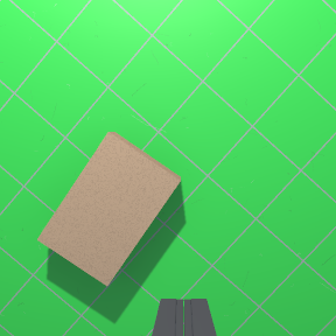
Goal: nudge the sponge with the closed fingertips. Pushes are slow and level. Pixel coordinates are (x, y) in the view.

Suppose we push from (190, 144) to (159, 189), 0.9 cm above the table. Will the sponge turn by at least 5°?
Yes.
